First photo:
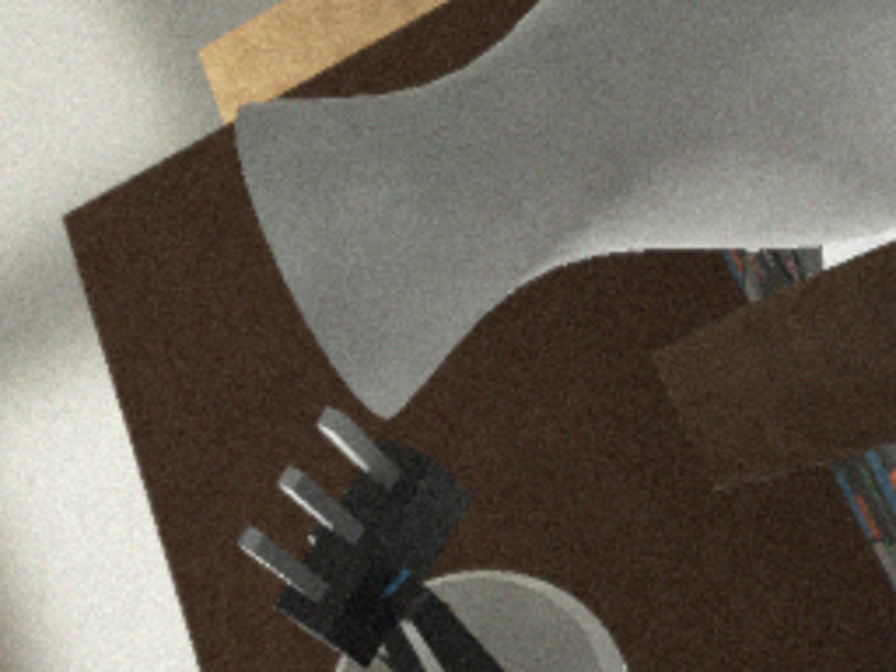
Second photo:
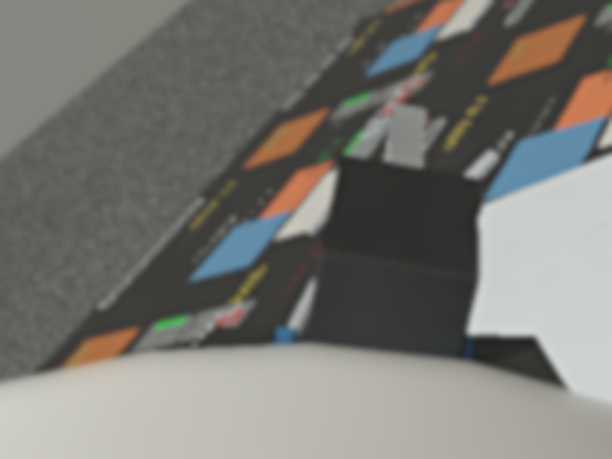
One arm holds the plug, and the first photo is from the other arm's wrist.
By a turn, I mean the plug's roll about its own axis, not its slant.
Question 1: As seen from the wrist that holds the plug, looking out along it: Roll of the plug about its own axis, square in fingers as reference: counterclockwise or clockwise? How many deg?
Clockwise, 9°
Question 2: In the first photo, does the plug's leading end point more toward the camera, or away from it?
Toward
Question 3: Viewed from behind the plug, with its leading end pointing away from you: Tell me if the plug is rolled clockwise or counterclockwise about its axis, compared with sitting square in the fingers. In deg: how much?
Clockwise, 9°
